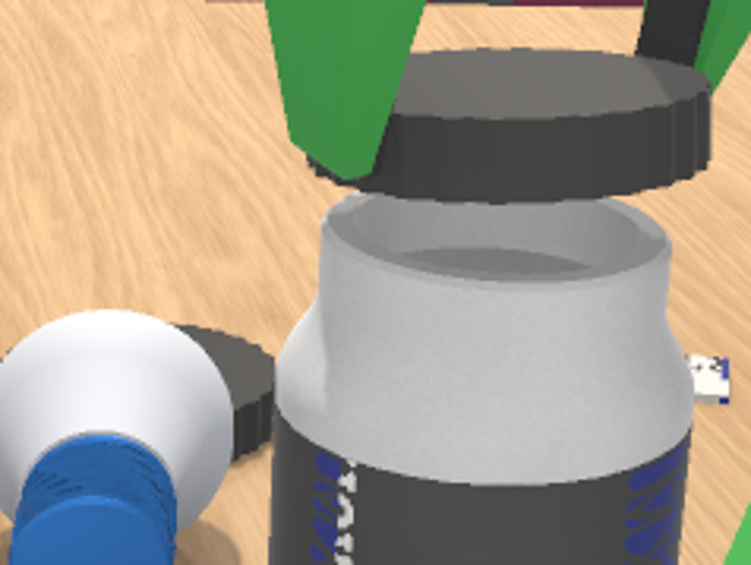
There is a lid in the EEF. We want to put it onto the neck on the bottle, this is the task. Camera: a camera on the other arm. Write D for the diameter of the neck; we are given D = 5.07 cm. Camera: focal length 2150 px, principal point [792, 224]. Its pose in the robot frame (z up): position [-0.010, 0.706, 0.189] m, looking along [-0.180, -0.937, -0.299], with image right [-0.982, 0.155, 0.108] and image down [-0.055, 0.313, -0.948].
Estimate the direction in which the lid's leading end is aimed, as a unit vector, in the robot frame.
[-0.08, 0.08, -0.99]

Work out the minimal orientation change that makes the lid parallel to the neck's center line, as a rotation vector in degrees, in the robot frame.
[-4, -5, 0]

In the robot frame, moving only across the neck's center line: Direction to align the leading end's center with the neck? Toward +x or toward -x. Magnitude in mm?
+x, 1.0 mm

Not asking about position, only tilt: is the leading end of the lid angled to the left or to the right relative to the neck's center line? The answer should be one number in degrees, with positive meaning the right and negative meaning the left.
5

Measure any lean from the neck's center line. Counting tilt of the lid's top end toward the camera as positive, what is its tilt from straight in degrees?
-4°

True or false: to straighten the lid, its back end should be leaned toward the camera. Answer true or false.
true

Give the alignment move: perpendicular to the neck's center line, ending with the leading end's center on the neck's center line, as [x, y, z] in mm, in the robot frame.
[1.0, -1.4, 0.0]

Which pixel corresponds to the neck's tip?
[499, 225]

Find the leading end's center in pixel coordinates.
[511, 158]

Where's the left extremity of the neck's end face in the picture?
[329, 213]

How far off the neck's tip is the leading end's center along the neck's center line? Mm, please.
10.6 mm

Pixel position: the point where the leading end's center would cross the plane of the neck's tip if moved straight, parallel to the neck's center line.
[506, 228]
